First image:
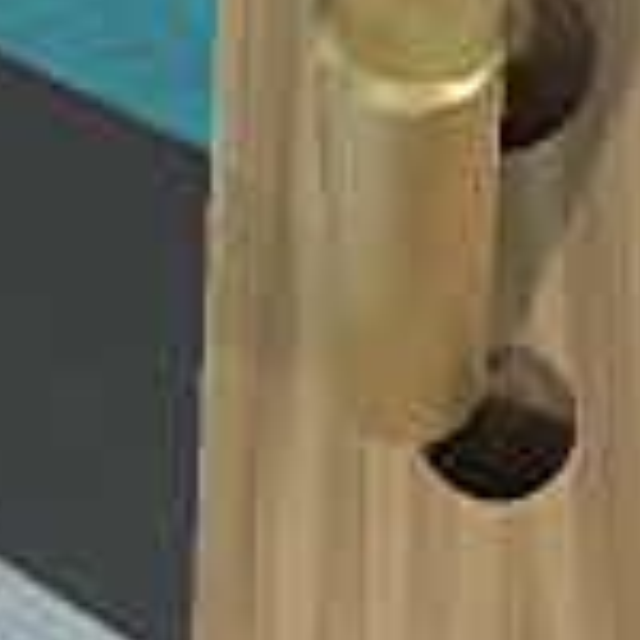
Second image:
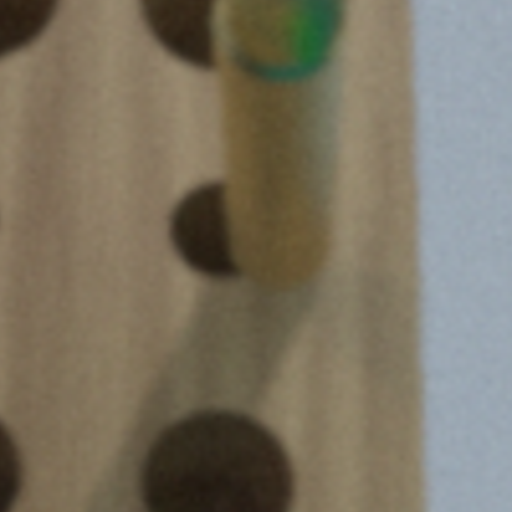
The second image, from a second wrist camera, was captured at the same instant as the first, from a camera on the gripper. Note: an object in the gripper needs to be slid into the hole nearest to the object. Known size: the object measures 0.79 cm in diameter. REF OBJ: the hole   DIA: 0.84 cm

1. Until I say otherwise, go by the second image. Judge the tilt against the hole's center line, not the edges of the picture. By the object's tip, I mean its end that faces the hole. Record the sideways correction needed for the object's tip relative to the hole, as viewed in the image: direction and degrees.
Left, 4°
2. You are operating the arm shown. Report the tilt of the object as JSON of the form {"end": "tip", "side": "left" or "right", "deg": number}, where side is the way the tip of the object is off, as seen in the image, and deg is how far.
{"end": "tip", "side": "right", "deg": 4}
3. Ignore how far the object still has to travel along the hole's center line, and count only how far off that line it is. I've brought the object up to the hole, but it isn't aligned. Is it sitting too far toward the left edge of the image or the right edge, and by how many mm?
The right edge, 4.7 mm
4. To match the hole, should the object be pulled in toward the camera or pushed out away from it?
Pushed out
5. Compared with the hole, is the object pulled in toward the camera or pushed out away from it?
Pulled in
